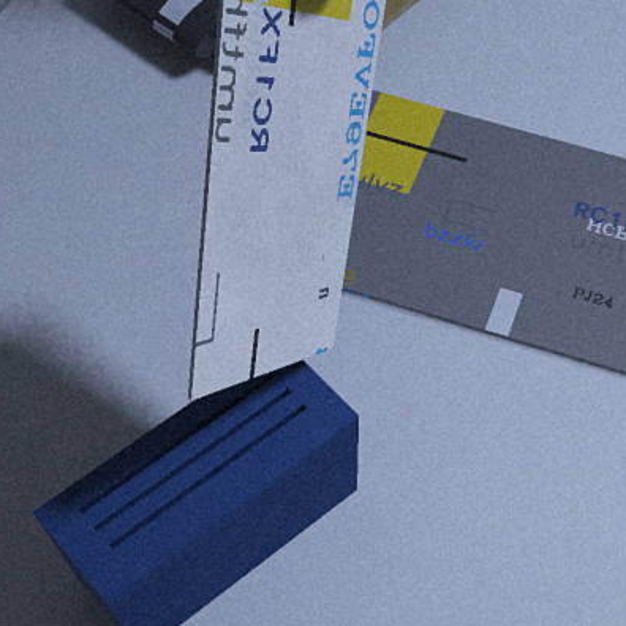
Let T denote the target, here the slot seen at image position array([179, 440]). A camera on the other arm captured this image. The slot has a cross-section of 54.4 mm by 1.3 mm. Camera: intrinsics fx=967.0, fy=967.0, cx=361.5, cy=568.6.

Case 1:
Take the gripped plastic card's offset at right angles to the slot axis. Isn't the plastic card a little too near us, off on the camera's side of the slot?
No
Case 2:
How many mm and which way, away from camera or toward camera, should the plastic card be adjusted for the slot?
1.5 mm toward the camera.
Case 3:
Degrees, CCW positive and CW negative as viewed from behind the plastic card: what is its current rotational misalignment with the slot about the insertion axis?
17°
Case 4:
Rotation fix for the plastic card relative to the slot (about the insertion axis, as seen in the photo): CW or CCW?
CW
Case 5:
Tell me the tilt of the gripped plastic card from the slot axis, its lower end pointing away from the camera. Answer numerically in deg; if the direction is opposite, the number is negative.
-35
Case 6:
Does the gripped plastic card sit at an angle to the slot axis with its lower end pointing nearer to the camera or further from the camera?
nearer
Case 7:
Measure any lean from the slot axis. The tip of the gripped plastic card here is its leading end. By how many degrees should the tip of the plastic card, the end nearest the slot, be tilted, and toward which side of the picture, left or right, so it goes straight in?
17° to the right
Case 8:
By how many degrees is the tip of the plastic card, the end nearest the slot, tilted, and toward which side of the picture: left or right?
17° to the left
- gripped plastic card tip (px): (267, 371)
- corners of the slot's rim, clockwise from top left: (81, 506), (267, 375), (271, 378), (84, 510)
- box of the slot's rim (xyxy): [81, 375, 271, 510]
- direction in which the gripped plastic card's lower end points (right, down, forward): [-0.16, 0.86, 0.49]
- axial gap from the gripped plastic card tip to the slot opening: 17.6 mm
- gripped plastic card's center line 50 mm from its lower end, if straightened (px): (245, 197)
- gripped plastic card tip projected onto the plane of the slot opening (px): (273, 416)
